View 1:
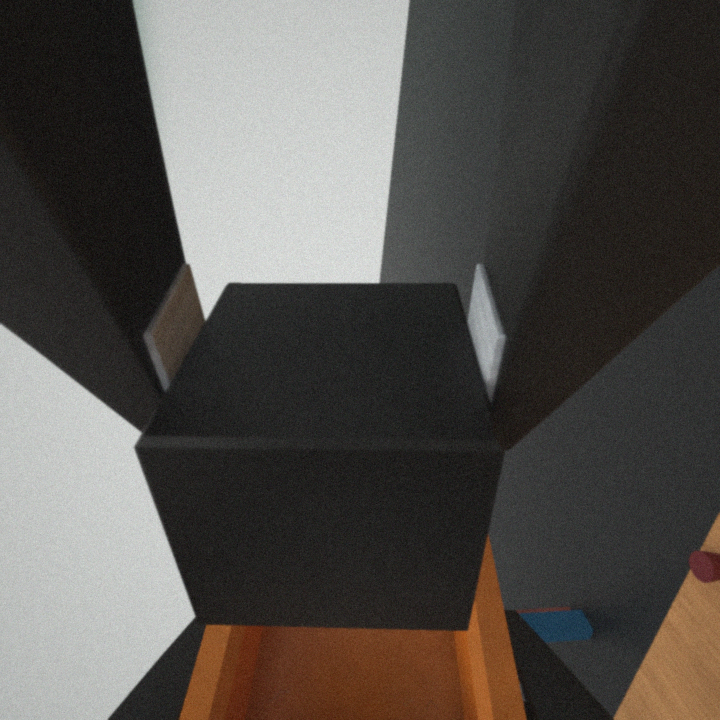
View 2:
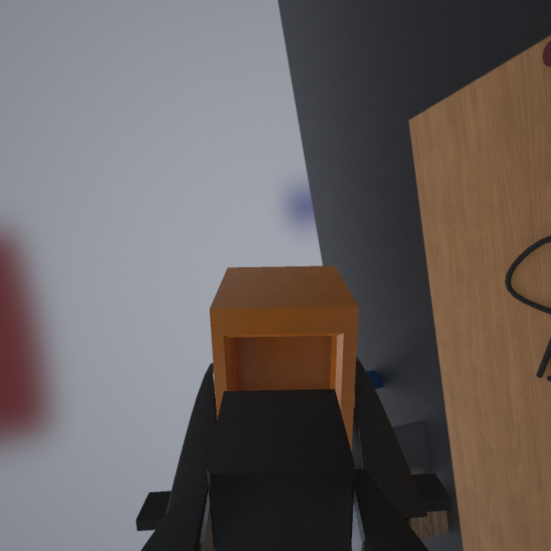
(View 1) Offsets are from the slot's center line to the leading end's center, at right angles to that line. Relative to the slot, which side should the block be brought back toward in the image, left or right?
Right

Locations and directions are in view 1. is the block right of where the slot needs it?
no

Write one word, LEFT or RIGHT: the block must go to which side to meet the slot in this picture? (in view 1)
RIGHT

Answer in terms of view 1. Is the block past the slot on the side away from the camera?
No
